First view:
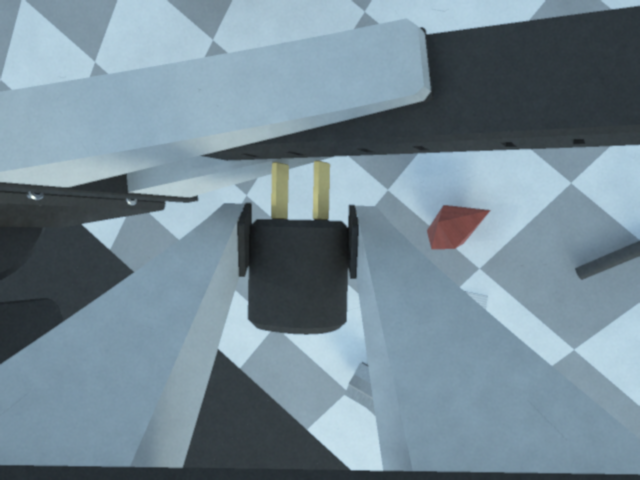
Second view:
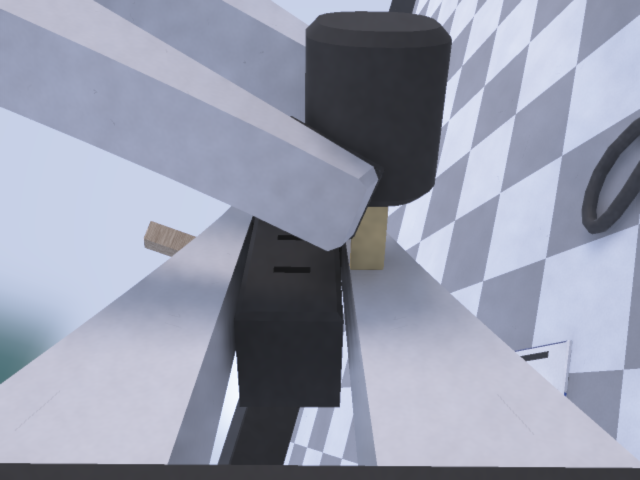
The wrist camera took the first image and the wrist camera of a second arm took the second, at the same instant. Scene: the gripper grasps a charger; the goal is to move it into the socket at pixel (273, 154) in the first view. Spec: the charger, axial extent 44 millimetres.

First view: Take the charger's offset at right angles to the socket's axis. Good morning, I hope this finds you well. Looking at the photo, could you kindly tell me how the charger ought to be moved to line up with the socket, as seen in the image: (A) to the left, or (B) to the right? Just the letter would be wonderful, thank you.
A
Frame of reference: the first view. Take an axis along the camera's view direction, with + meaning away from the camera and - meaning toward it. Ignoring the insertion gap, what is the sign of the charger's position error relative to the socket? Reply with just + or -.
+
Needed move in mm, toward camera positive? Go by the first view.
12 mm
